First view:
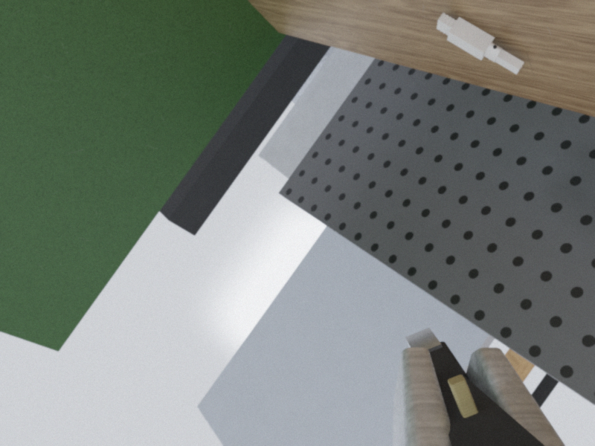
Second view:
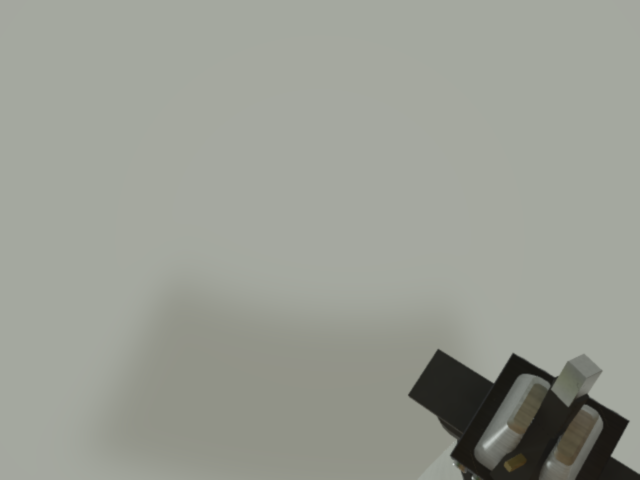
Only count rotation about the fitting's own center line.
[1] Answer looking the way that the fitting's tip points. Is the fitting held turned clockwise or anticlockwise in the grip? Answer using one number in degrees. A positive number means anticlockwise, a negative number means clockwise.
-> 22.8
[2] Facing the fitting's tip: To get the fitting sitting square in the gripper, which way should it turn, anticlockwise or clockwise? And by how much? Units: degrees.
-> Anticlockwise, 22.8°
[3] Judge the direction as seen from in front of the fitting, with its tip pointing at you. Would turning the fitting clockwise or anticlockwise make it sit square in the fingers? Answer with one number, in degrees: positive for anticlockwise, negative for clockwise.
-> 22.8
